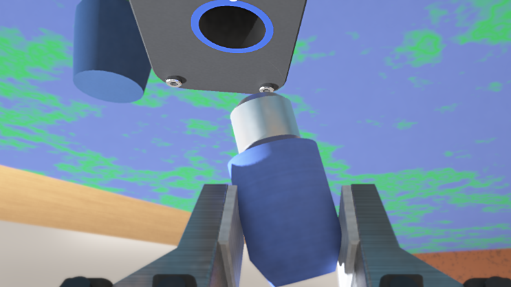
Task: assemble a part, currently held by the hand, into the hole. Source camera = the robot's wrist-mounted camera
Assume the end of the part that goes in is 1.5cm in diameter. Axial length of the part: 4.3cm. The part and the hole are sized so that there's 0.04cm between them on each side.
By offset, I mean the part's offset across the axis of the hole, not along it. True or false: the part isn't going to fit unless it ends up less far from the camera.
True
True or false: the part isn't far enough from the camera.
False
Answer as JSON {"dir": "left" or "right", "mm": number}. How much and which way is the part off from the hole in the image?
{"dir": "right", "mm": 7.0}
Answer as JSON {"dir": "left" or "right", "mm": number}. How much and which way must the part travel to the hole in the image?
{"dir": "left", "mm": 7.0}
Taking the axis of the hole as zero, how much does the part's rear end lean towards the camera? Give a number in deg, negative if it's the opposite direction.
-2
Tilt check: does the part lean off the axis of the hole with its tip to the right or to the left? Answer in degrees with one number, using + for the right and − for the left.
-15
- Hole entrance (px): [232, 28]
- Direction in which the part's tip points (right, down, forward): [-0.25, -0.94, 0.23]
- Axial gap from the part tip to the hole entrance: 15.8 mm
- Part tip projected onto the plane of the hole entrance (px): [260, 46]
